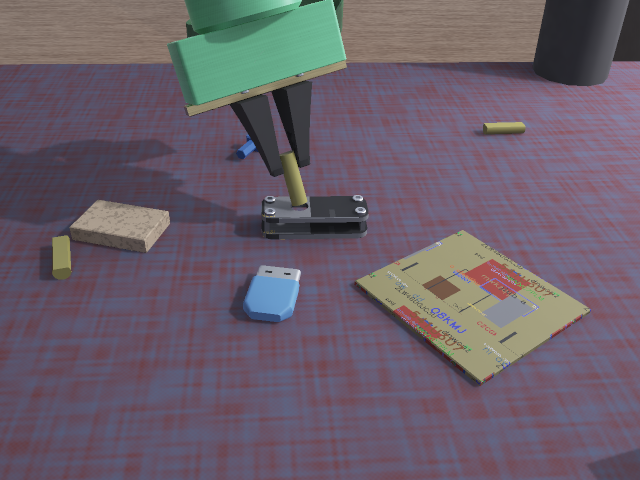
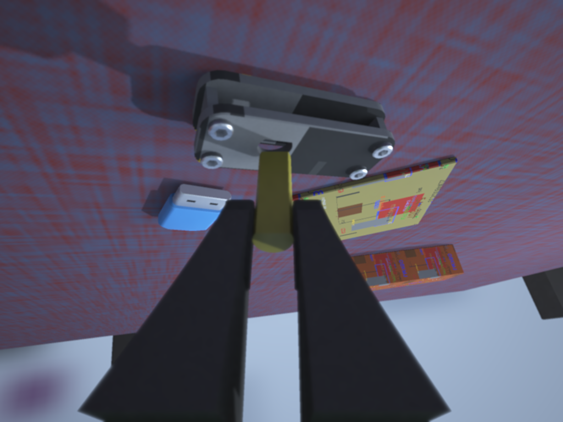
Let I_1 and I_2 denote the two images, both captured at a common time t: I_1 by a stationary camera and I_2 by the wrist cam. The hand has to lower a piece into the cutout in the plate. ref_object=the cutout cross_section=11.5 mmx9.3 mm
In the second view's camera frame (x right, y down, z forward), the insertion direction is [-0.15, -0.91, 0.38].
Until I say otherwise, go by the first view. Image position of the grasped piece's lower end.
(299, 202)
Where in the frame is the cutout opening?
(299, 205)
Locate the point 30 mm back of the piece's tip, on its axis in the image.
(287, 157)
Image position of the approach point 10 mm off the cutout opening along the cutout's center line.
(299, 192)
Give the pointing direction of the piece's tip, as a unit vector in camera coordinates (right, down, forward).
[0.25, 0.91, 0.34]
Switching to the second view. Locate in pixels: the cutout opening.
(274, 147)
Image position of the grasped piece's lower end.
(274, 159)
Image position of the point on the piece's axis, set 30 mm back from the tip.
(273, 231)
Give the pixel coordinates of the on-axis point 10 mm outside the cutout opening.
(279, 174)
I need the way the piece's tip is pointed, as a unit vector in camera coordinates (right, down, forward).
[0.00, -0.74, 0.67]
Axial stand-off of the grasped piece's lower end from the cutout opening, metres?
0.0032 m
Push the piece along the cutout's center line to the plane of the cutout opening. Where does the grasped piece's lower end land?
(273, 150)
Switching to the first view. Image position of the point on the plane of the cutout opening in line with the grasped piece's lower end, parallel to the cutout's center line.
(299, 207)
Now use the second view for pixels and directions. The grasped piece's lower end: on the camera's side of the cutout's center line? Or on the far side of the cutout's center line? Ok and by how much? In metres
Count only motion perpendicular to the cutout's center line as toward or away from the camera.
far side, 0.0014 m
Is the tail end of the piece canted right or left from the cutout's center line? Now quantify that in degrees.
left, 7°
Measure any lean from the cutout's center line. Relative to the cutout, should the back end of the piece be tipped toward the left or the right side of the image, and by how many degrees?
Toward the right side, 7 degrees
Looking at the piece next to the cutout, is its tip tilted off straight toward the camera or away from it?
Its tip is tilted off away from the camera.
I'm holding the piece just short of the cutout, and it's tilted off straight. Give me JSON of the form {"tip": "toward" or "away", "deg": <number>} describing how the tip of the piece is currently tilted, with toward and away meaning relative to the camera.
{"tip": "away", "deg": 20}
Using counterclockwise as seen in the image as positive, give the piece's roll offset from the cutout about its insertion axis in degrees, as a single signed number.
20
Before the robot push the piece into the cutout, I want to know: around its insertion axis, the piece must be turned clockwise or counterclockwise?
Clockwise
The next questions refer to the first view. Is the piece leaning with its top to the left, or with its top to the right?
Top to the left
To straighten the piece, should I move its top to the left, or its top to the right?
Top to the right
